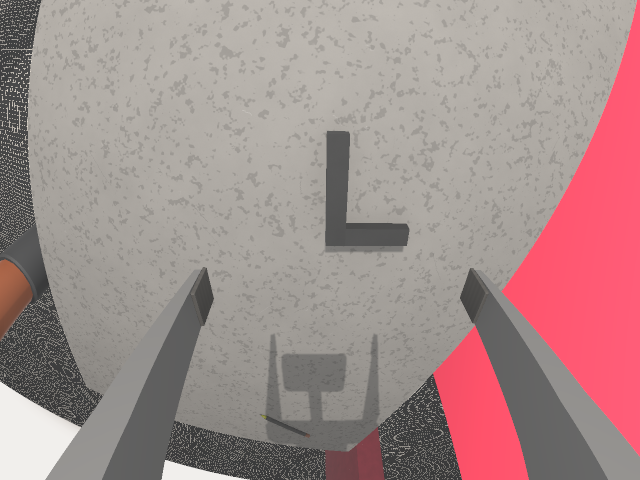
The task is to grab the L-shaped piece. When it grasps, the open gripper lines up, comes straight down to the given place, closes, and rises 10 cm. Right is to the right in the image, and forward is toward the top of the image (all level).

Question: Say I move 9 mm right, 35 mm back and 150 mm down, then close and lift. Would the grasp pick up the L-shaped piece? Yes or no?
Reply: Yes

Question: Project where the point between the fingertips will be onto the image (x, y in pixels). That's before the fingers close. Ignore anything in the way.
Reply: [337, 202]

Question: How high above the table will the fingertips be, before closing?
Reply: 7 mm
